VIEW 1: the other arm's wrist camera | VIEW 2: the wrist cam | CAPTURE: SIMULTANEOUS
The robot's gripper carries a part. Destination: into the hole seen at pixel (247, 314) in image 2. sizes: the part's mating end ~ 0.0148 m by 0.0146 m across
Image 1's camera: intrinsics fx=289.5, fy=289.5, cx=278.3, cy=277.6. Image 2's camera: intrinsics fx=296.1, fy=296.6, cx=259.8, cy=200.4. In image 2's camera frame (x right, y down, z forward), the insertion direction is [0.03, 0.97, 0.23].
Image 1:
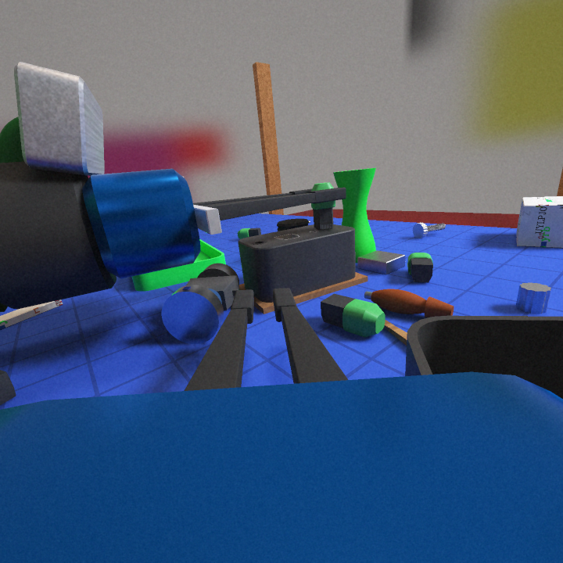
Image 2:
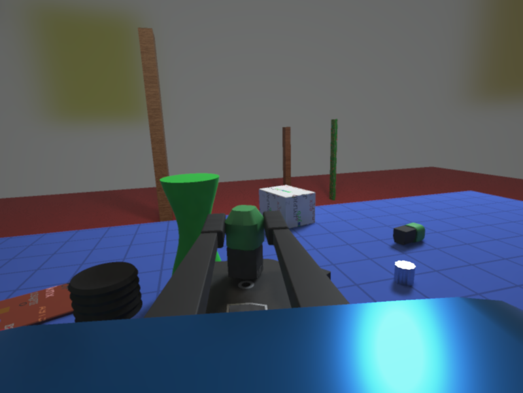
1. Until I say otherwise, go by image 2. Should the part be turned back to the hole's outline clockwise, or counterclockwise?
counterclockwise
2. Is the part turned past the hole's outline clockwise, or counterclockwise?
clockwise
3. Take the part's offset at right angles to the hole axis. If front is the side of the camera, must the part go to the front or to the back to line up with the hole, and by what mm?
To the front, 34.5 mm.
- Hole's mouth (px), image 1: (287,236)
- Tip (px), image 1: (324,227)
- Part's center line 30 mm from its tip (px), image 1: (322,190)
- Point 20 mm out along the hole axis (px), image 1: (285,210)
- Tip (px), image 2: (247,272)
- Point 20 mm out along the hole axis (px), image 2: (245,270)
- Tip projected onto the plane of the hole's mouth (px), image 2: (247,275)
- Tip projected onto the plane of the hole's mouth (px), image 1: (324,229)
